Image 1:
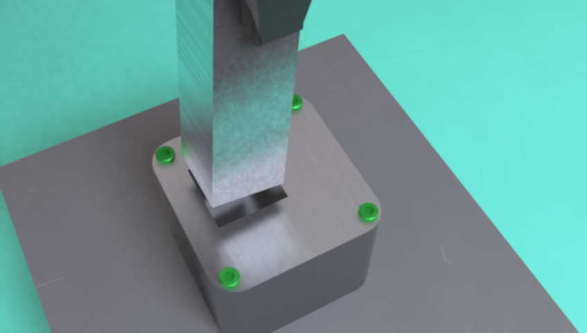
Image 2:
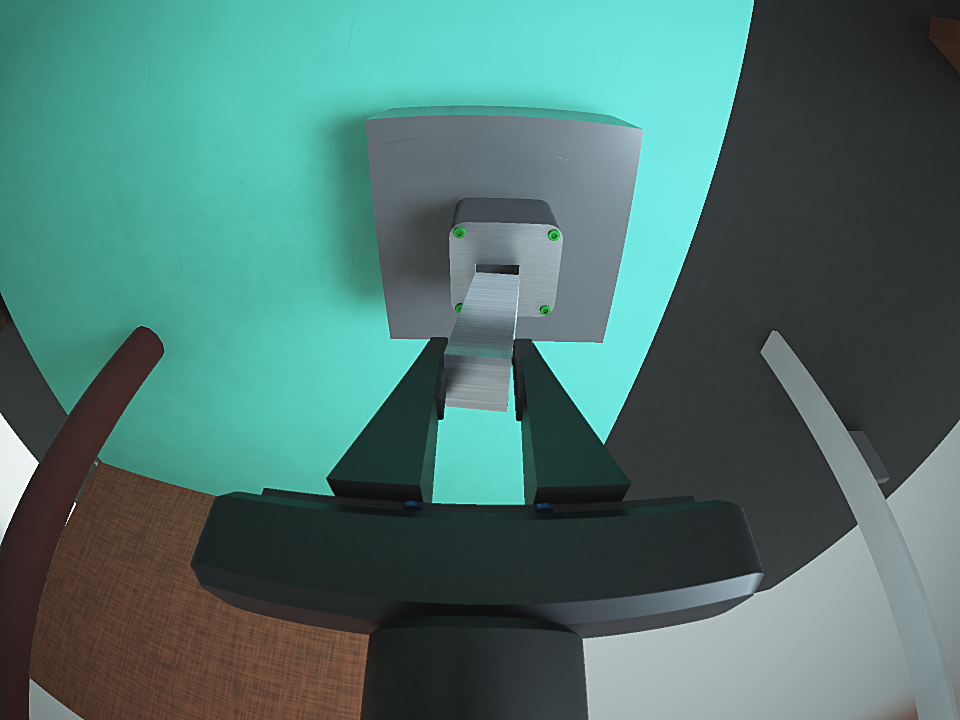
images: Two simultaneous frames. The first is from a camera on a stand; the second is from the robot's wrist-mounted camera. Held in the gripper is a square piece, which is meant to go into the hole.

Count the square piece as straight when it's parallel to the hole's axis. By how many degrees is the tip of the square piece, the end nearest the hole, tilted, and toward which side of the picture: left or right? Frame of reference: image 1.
6° to the left
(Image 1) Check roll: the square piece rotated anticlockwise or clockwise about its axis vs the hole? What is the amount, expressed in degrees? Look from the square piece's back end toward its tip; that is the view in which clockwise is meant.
0°
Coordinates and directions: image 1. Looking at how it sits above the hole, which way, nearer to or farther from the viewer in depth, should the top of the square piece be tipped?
Toward the viewer
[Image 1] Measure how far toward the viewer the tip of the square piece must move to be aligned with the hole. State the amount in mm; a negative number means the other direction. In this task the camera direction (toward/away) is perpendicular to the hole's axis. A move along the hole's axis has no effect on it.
0
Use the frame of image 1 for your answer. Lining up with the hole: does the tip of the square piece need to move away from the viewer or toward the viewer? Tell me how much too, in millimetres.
0 mm
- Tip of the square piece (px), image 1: (232, 168)
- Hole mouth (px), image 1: (237, 183)
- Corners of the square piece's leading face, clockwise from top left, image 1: (181, 154), (249, 134), (283, 183), (212, 207)
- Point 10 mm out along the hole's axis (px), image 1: (235, 165)
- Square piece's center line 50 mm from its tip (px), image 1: (236, 37)
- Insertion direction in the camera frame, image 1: [-0.01, 0.56, 0.83]
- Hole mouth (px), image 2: (496, 283)
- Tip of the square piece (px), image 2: (496, 293)
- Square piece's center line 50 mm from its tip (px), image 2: (487, 337)
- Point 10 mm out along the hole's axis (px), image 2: (496, 292)
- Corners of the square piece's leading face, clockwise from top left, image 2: (475, 272), (519, 275), (517, 315), (474, 311)
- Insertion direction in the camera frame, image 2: [0.01, -0.65, 0.76]
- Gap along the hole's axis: 9 mm
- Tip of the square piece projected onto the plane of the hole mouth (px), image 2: (496, 285)
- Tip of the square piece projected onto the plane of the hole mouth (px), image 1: (233, 184)
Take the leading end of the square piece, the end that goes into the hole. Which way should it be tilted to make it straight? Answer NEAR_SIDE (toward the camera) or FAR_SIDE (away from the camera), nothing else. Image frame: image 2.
NEAR_SIDE
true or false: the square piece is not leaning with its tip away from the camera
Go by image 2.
false
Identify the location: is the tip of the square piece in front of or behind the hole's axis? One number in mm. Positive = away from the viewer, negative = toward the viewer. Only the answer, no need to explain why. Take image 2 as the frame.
1
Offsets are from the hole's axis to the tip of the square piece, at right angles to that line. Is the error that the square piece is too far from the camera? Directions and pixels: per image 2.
Yes
